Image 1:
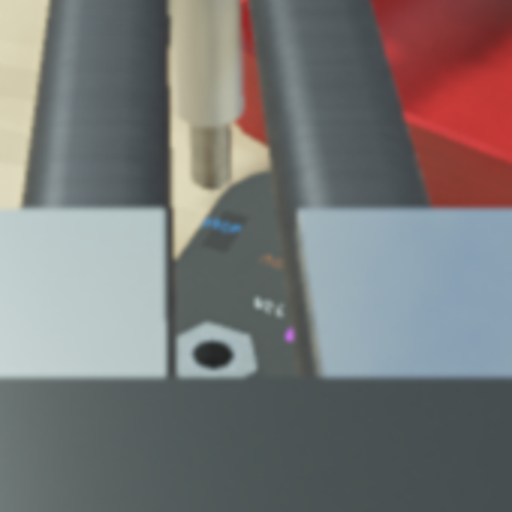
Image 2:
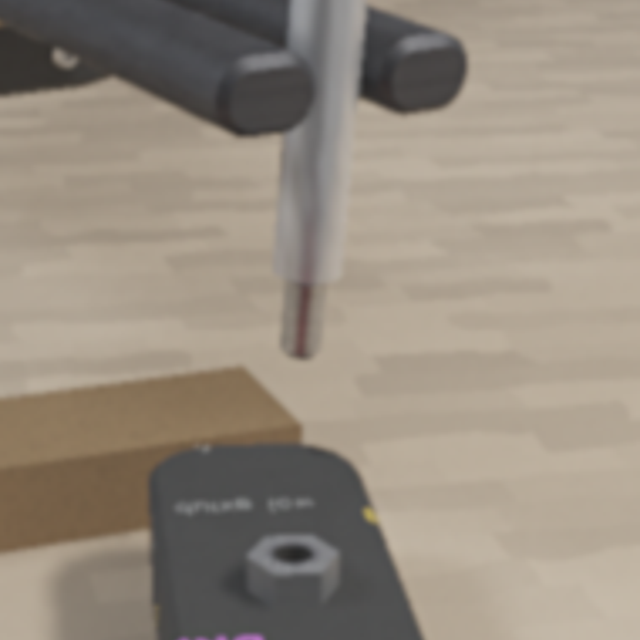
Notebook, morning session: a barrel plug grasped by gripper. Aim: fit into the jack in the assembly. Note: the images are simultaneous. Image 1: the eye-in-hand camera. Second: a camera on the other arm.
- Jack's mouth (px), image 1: [212, 354]
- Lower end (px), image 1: [211, 182]
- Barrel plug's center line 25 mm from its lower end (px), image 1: [205, 9]
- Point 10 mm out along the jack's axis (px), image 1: [214, 296]
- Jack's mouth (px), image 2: [293, 554]
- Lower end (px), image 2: [300, 354]
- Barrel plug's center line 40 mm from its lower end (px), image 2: [326, 30]
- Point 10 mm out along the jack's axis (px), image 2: [294, 488]
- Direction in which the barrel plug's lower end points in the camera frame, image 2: [-0.08, 0.83, 0.56]
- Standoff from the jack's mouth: 29 mm
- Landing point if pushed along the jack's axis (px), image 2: [296, 552]
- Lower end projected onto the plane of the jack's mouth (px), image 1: [207, 356]

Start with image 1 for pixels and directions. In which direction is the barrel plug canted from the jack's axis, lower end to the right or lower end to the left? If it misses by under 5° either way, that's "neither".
neither

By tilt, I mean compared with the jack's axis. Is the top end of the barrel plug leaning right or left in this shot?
Left.
